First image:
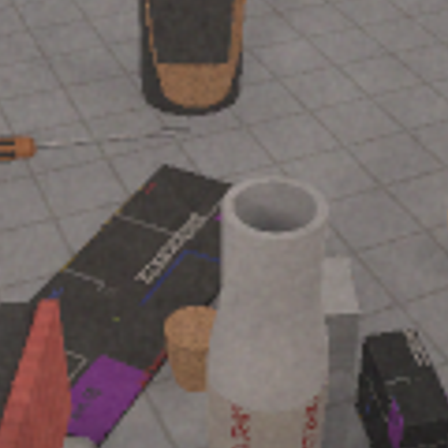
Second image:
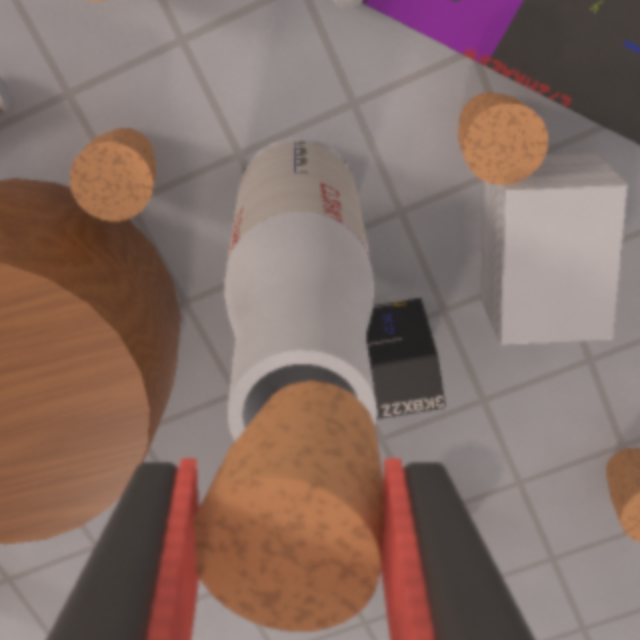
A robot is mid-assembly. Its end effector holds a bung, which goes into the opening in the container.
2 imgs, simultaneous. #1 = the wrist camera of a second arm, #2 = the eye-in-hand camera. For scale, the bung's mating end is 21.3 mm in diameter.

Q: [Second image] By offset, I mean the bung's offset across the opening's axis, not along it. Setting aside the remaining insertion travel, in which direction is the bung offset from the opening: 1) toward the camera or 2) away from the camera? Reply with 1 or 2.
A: 1
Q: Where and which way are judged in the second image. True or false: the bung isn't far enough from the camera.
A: True
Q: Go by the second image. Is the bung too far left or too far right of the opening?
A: right
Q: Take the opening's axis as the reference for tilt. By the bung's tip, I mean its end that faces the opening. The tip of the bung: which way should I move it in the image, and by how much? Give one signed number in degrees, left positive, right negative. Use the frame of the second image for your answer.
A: 11°
